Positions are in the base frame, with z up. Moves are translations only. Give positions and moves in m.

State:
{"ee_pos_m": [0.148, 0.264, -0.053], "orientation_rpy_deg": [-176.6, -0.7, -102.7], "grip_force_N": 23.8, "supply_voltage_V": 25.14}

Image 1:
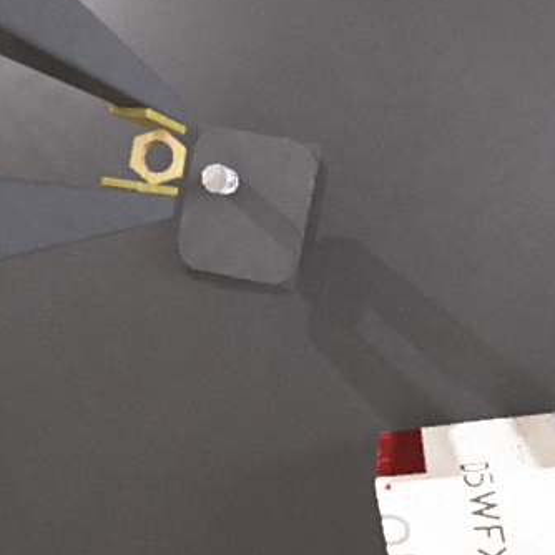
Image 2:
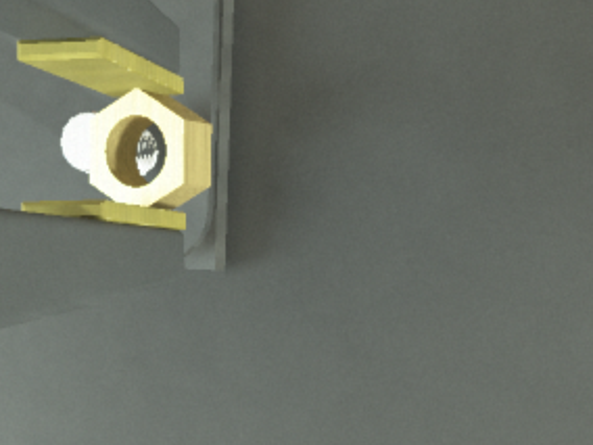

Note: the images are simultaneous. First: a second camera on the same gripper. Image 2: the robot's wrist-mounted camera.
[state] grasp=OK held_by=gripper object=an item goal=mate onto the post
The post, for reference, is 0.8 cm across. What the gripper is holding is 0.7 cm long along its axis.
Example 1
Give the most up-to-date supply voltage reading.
25.14 V

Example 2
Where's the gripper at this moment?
[0.148, 0.264, -0.053]

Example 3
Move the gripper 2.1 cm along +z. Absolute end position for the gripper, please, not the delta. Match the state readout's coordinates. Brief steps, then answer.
Now at [0.148, 0.264, -0.053]
Move by [0.000, 0.000, 0.021]
x: 0.148 + 0.000 = 0.148
y: 0.264 + 0.000 = 0.264
z: -0.053 + 0.021 = -0.032
=> [0.148, 0.264, -0.032]
